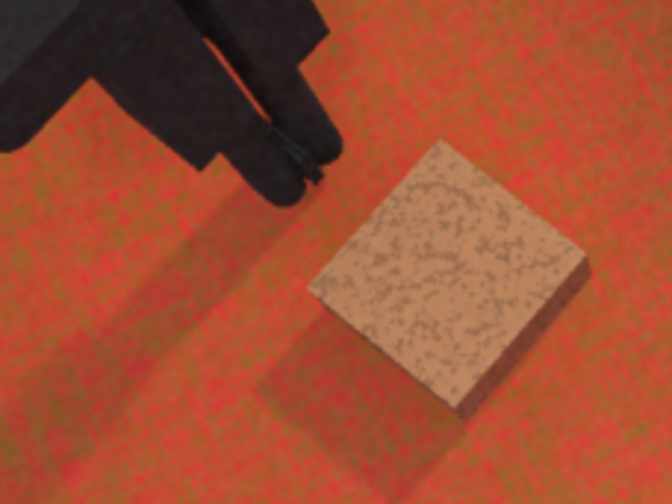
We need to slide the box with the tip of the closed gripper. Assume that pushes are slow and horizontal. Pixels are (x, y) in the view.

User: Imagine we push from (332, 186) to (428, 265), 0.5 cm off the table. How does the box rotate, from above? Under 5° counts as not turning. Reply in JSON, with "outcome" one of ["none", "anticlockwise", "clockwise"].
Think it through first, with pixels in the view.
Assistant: In the view, it goes mostly right.
The center of mass is at (453, 281). Projected to the push's height, it's at (456, 286).
The push's line passes through the center of mass.
Pushing right, through the center of mass, slides it with almost no turn.
Answer: {"outcome": "none"}
